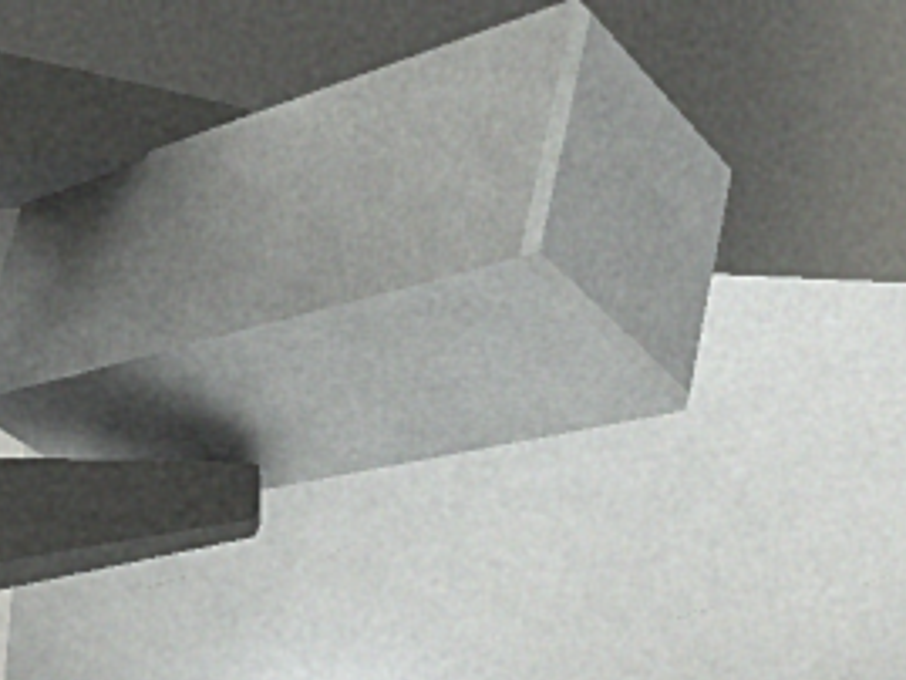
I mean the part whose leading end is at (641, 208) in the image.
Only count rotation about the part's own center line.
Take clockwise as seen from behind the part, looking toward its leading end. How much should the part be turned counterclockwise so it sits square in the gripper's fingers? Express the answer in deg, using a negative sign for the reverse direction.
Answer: -19.4

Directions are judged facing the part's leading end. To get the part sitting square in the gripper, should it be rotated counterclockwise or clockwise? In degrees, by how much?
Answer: 19.4° counterclockwise

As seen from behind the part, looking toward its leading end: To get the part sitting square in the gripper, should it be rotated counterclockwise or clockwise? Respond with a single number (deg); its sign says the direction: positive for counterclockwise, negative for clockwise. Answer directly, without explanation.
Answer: -19.4
